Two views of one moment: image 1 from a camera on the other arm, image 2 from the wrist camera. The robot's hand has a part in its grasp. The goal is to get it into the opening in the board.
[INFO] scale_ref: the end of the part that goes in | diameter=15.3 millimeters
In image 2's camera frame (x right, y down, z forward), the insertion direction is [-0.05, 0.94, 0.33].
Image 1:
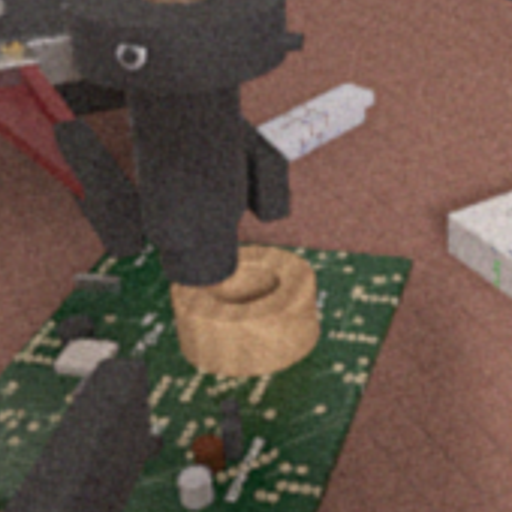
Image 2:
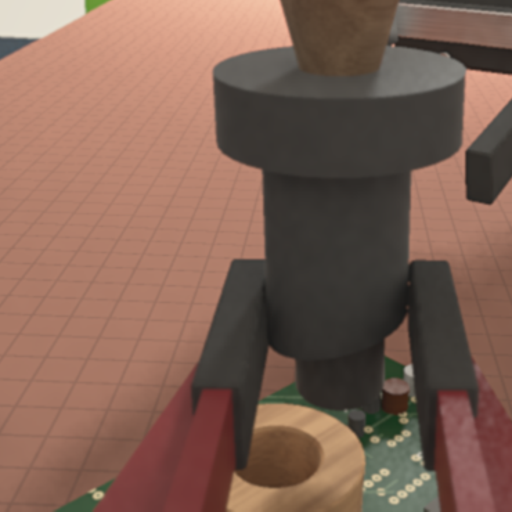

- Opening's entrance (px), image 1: (243, 282)
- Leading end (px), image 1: (201, 268)
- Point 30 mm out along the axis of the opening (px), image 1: (227, 155)
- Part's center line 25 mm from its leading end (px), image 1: (191, 154)
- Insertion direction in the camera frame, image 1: [0.03, 0.85, 0.53]
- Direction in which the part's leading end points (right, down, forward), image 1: [-0.01, 0.86, 0.51]
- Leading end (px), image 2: (339, 385)
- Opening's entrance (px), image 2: (275, 455)
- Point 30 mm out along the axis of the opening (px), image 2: (280, 296)
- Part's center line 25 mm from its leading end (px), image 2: (339, 253)
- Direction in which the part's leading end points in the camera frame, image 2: [0.00, 0.94, 0.33]
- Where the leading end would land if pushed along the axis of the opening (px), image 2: (337, 435)
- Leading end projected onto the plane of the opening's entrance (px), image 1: (208, 310)

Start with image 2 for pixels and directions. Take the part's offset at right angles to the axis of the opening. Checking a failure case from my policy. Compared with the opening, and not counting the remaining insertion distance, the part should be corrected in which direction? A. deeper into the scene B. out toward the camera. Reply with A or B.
B

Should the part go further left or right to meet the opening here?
left

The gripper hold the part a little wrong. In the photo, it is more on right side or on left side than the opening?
Right side

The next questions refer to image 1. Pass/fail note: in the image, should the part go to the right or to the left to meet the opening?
To the right

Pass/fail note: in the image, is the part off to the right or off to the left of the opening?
Off to the left
